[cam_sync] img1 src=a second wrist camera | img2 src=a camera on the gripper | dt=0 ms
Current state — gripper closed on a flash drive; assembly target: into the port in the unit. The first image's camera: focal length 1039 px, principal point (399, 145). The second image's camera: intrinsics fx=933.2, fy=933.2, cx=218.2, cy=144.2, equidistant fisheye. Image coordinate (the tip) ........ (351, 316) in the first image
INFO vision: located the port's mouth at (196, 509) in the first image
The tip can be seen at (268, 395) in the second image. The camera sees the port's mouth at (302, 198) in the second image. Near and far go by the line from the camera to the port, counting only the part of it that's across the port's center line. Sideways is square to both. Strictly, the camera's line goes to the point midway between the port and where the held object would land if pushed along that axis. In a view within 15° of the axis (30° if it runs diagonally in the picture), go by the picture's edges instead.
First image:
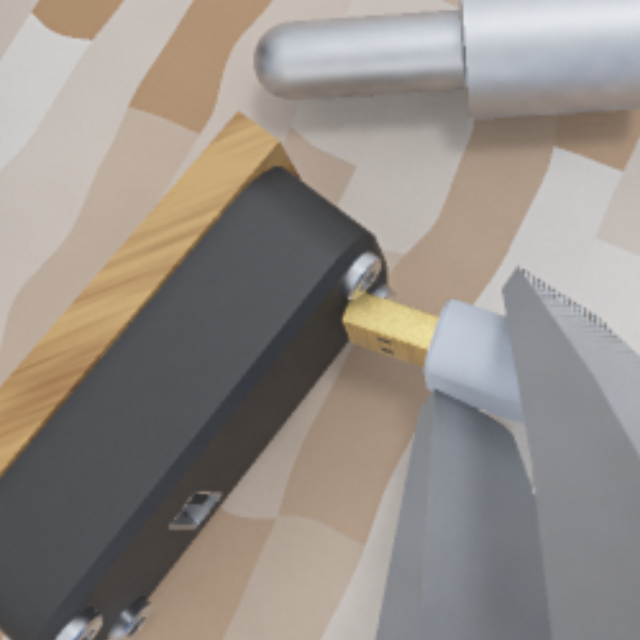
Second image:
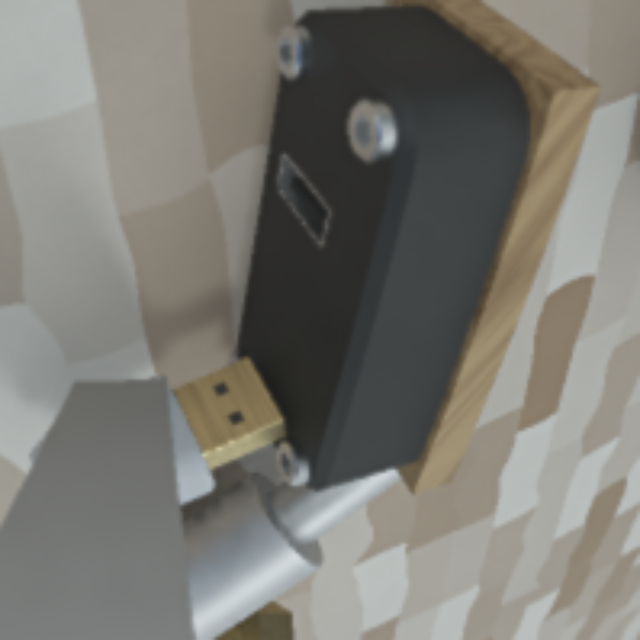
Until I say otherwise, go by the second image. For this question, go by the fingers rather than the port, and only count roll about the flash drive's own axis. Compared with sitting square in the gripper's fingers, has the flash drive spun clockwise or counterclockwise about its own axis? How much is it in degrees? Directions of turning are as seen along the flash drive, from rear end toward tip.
Clockwise, 27°
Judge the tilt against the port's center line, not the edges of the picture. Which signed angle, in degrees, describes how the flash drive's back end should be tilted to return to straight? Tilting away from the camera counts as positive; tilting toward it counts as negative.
-13°
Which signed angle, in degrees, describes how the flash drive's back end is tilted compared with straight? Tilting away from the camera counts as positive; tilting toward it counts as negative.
+13°
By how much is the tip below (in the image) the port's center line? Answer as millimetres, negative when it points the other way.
24.3
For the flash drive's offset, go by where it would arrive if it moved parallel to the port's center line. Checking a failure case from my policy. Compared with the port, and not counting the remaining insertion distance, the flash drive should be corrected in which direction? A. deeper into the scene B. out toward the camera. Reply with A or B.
B
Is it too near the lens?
No
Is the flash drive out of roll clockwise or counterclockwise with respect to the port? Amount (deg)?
Clockwise, 5°
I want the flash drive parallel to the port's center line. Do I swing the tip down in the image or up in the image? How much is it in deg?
Down, 13°
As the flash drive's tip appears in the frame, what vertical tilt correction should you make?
Tip tilted down
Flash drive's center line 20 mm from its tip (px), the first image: (495, 365)
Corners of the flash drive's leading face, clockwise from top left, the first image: (353, 287), (361, 312), (349, 343), (340, 319)
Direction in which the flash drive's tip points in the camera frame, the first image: [-0.94, -0.29, 0.19]
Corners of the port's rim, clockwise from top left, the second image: (284, 154), (329, 210), (322, 244), (278, 187)
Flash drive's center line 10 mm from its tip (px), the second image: (202, 424)
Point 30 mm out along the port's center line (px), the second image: (59, 232)
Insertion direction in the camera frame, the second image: [0.92, -0.10, 0.37]
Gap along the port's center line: 0.9 mm
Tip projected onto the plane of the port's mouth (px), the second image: (274, 393)
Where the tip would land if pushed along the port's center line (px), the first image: (346, 311)
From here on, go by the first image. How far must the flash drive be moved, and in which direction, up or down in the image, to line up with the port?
31.3 mm down
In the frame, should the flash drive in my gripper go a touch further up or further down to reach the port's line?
down
